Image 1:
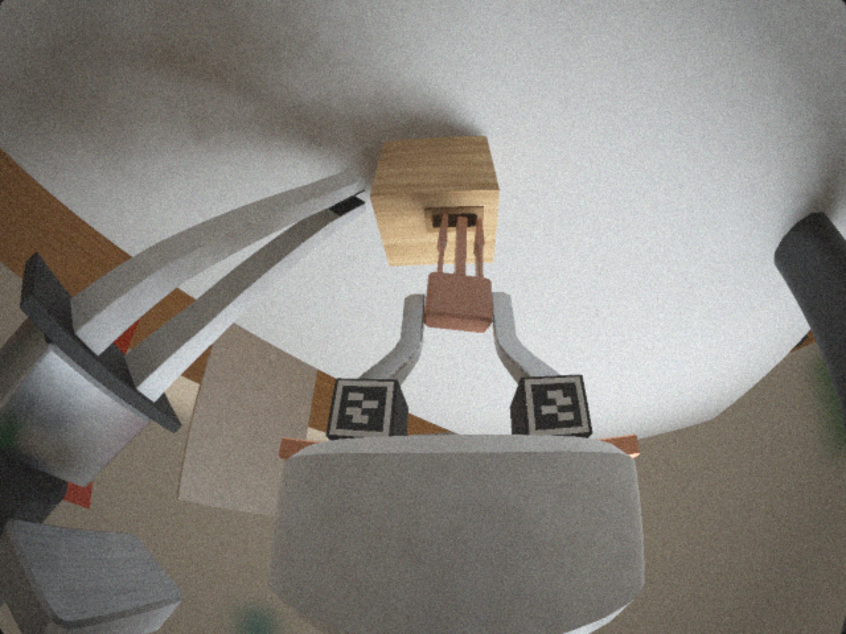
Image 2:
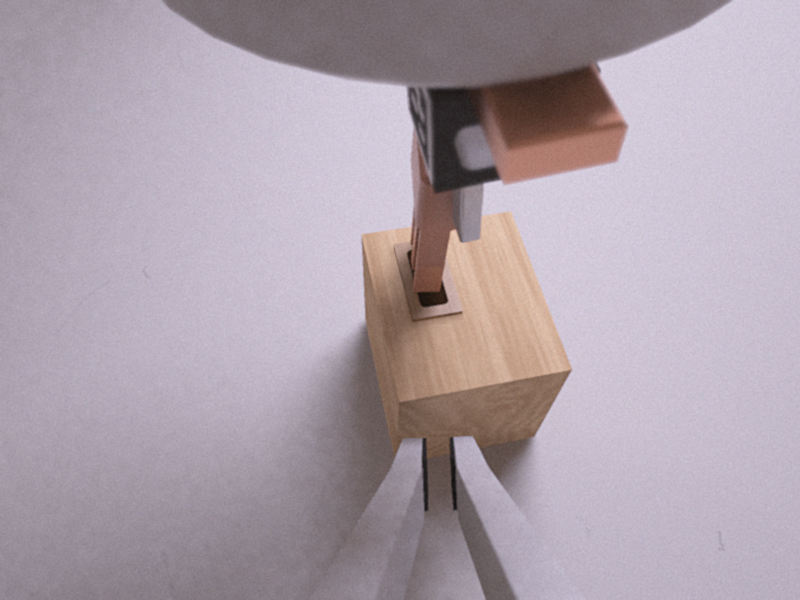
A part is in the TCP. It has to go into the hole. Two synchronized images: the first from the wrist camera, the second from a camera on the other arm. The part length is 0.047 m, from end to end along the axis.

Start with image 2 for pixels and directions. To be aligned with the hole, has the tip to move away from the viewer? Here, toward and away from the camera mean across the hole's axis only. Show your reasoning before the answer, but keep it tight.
Image 2: tip at [424, 264], hole at [427, 276]
Image 1: tip at [461, 222], hole at [454, 220]
Let g be the gap along the axis, d the offset away from image 2's camera, and s the offset to the right in image 2
s ≈ -0.9 mm
In image 2 it looks 2.9 mm out along the axis: 0.56 g + 0.83 d = 2.9
In image 1 it looks 2.8 mm across the axis (right is positive): 0.95 d - 0.3 s = 2.8
Solving: g = 1.2 mm, d = 2.7 mm
Answer: No
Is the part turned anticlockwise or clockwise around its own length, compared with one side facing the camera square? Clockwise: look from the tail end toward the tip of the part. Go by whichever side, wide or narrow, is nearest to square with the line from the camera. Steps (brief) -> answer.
Across its tip, its midline runs from [411, 265] to [437, 264]
Square to the camera, that would run from [411, 263] to [437, 266]
So it's rolled about 11° anticlockwise
Answer: Anticlockwise
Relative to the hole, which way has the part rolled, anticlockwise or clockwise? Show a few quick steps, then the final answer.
Across its tip, its midline runs from [411, 265] to [437, 264]
Matched to the hole, that would run from [412, 267] to [437, 262]
So it's rolled about 9° clockwise
Answer: Clockwise
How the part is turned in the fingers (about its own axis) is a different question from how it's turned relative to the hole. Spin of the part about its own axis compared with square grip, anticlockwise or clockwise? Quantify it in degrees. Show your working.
Across its tip, its midline runs from [411, 265] to [437, 264]
Square in the fingers, that would run from [412, 267] to [437, 262]
So it's rolled about 9° clockwise
Answer: Clockwise, 9°
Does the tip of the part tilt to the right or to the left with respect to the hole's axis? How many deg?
Left, 1°
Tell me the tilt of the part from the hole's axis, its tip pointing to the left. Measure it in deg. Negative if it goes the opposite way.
1
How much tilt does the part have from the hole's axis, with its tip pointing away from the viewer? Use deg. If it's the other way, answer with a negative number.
3
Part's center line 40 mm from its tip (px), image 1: [458, 306]
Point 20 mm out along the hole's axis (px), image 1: [455, 257]
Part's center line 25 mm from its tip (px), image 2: [432, 206]
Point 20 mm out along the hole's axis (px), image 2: [432, 227]
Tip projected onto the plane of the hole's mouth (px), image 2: [424, 267]
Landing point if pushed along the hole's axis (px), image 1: [461, 220]
